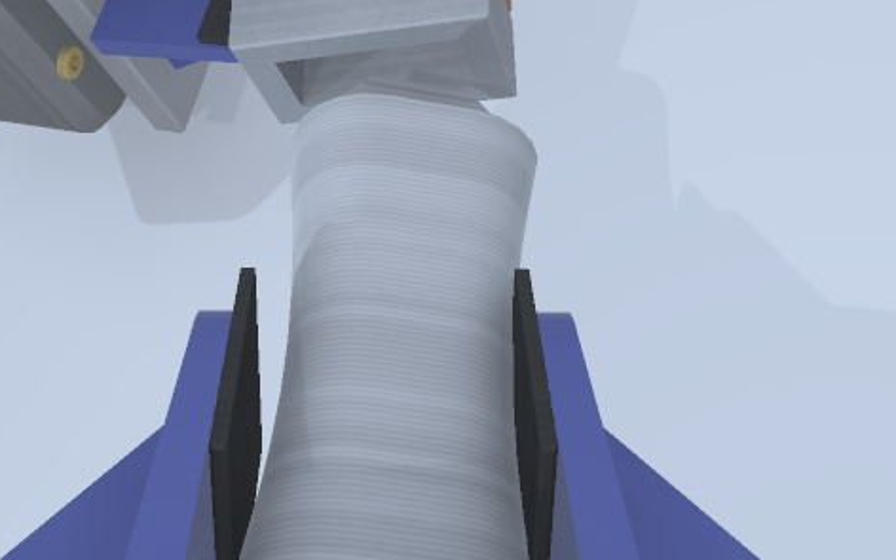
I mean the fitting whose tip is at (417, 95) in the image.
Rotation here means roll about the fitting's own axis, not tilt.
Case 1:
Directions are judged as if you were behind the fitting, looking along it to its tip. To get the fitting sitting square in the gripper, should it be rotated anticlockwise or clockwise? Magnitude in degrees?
10° anticlockwise

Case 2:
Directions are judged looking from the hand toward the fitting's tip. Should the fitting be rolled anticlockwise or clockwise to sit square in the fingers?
anticlockwise
